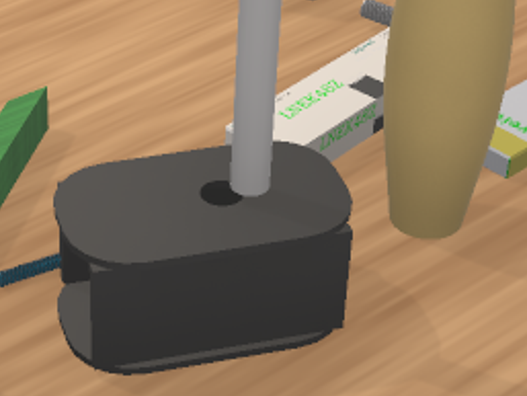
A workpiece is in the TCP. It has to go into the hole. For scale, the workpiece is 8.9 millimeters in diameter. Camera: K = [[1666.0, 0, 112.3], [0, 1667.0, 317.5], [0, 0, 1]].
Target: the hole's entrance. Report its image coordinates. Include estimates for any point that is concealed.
(221, 193)
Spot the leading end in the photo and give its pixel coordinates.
(249, 184)
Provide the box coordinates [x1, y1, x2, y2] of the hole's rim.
[199, 180, 244, 205]
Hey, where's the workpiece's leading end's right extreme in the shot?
(269, 185)
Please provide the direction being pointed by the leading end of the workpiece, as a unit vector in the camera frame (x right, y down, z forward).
[0.00, 0.77, 0.63]
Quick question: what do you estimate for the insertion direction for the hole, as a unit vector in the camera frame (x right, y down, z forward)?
[0.01, 0.77, 0.63]
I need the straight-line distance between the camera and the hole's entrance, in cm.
38.1 cm
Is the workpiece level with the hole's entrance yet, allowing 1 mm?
No
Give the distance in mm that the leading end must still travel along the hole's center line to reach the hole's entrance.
2.6 mm
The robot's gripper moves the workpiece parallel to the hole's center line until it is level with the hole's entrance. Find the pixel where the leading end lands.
(249, 194)
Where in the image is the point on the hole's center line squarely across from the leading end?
(222, 183)
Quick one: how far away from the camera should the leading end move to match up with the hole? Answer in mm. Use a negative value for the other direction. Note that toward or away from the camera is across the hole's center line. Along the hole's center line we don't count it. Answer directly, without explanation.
0.1
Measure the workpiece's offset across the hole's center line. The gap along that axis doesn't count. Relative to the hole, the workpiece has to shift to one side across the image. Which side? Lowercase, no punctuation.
left
